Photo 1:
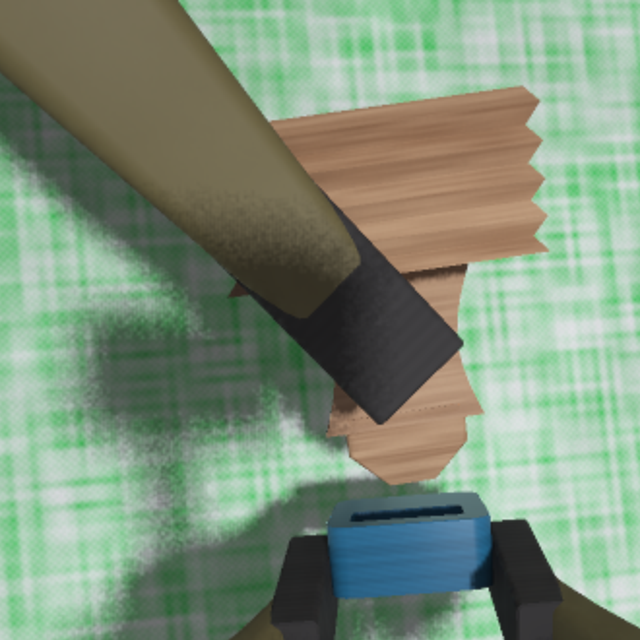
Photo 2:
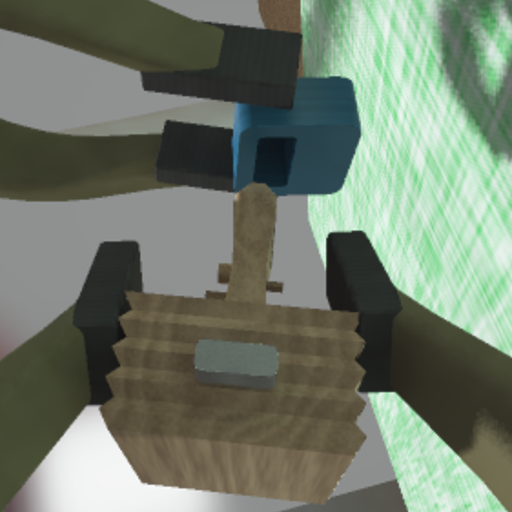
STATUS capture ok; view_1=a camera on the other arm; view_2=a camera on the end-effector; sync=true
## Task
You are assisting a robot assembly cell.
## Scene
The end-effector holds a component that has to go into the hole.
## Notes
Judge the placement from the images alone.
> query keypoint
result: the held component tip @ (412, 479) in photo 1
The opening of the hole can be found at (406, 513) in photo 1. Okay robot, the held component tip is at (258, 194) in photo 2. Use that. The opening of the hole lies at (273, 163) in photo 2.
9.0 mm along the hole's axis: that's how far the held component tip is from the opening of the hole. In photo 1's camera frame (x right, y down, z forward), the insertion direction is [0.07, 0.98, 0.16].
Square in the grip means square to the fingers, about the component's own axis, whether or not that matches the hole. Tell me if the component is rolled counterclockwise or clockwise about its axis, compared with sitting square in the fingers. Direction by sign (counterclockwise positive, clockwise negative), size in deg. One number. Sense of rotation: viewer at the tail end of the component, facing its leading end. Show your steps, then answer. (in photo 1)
Across its leading end, its midline runs from (388, 482) to (435, 475)
Square in the fingers, that would run from (388, 482) to (435, 475)
So it's rolled about 0°
So: 0
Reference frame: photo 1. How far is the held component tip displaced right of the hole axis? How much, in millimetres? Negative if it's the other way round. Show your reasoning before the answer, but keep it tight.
Leading end at (412, 479), hole at (406, 513)
Gap along the axis ≈ 9.0 mm
Pushed straight in, it lands at (415, 517)
Its miss has a component of 7.9 px right
Scale that way ≈ 4.21 px/mm
Offset = 7.9 / 4.21 = 1.9 mm
So: 1.9
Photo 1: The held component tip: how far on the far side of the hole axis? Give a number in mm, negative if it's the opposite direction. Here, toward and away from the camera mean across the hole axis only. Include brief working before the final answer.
Photo 1: leading end at (412, 479), hole at (406, 513)
Photo 2: leading end at (258, 194), hole at (273, 163)
Let g be the gap along the axis, d the offset away from photo 1's camera, and s the offset to the right in photo 1
s ≈ 1.9 mm
In photo 1 it looks 7.7 mm out along the axis: 0.98 g + 0.21 d = 7.7
In photo 2 it looks -5.2 mm across the axis (right is positive): 0.99 d - 0.14 s = -5.2
Solving: g = 8.9 mm, d = -5.0 mm
So: -5.0
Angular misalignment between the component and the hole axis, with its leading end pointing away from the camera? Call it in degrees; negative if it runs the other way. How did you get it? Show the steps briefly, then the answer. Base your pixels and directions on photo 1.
If it were straight, the component would be seen about 81° from end-on
It's seen about 72° from end-on
Its tail end leans 81 - 72 = 9° towards the camera, so its leading end points away from the camera
So: 9
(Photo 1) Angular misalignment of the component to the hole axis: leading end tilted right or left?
Right
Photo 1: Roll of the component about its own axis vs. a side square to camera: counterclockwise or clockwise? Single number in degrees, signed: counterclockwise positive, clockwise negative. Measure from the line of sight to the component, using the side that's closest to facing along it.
2
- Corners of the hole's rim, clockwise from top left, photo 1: (352, 512), (460, 504), (464, 513), (349, 522)
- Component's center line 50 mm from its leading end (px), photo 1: (381, 255)
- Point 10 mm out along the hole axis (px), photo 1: (403, 472)
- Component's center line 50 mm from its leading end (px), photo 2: (241, 366)
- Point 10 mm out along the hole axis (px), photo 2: (276, 193)
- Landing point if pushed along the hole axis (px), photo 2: (256, 167)
